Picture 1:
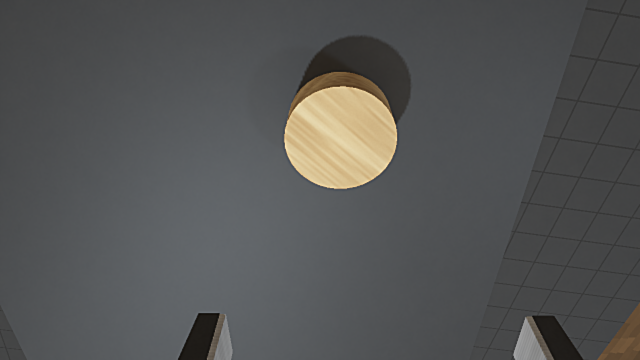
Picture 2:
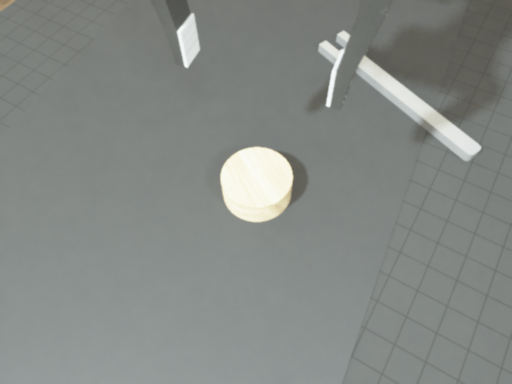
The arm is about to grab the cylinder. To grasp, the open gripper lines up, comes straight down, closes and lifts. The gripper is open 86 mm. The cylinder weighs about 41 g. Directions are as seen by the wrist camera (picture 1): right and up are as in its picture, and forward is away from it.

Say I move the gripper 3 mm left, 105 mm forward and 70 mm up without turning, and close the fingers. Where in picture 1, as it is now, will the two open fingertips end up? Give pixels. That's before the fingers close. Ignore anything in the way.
(265, 136) and (424, 135)

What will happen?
It's held firmly, and lifts cleanly.
